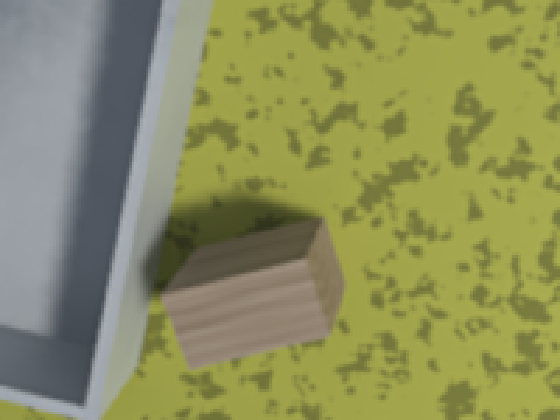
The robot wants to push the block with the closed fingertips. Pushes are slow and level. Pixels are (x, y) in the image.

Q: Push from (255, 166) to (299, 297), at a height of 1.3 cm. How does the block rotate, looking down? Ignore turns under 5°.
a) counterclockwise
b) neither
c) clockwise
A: c
